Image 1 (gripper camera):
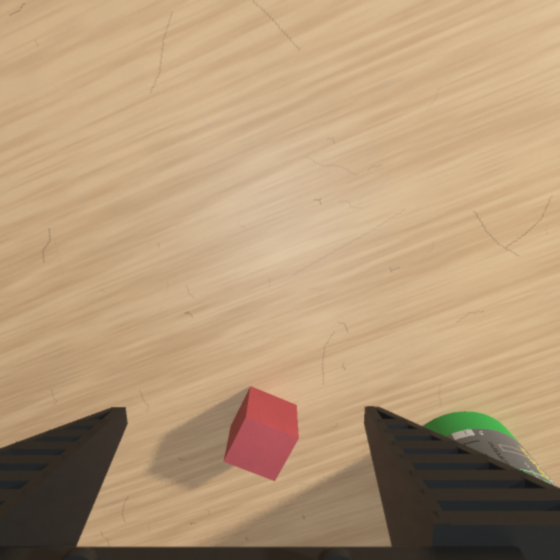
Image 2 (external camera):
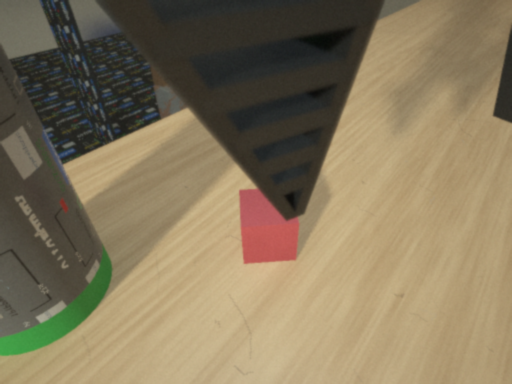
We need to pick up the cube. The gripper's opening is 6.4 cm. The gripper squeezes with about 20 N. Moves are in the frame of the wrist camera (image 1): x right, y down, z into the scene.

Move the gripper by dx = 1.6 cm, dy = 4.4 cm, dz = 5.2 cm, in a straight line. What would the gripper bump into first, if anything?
Nothing
